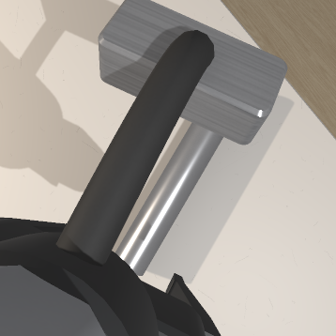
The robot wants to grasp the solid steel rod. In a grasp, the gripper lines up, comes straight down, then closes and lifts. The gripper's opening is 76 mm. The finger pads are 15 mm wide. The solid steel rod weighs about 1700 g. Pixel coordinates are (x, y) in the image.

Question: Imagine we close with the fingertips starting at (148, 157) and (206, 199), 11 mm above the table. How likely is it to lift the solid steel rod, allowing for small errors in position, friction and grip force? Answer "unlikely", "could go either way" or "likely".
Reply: could go either way
